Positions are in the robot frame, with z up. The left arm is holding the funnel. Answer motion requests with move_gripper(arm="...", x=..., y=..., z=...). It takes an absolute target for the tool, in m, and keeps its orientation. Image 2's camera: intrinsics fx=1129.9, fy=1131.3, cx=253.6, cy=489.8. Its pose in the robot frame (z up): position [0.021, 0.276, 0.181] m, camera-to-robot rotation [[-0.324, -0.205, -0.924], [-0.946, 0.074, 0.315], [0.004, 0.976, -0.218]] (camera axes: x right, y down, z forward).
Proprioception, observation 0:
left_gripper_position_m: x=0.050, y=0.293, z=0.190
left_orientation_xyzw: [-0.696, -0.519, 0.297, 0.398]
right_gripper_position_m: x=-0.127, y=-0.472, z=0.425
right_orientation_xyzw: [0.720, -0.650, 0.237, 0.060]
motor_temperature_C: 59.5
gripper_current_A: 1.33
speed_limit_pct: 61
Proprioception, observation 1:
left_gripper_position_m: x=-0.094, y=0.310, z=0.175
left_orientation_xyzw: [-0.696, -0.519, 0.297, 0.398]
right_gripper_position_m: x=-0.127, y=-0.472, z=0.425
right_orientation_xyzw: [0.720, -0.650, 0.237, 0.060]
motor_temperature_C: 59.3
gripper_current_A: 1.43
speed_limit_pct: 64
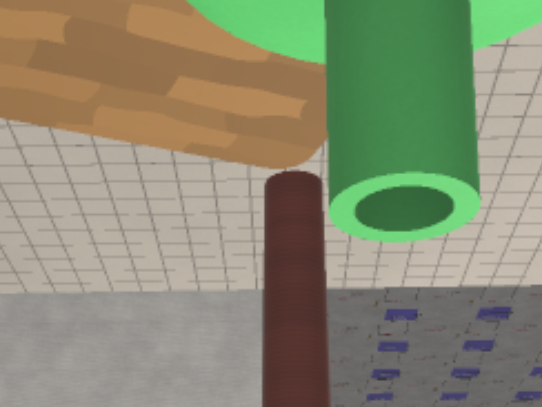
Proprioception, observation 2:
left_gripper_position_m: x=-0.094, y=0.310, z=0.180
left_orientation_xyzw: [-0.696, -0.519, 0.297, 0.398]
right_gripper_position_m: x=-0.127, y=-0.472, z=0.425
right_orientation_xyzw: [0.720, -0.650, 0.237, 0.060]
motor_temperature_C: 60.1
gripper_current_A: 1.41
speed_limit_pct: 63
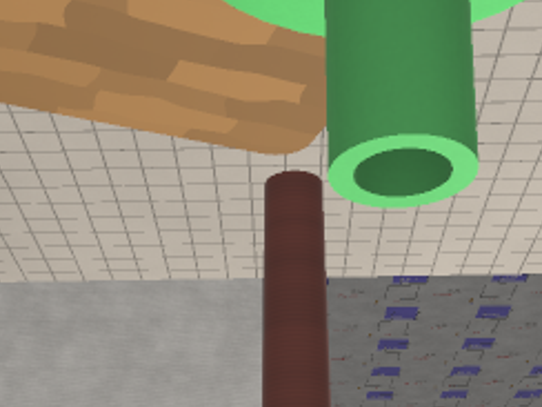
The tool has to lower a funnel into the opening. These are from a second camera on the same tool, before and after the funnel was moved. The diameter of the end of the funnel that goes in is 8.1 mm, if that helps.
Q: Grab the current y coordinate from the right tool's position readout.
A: -0.472 m
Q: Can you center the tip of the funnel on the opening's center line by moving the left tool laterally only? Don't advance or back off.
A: move_gripper(arm="left", x=-0.109, y=0.300, z=0.180)
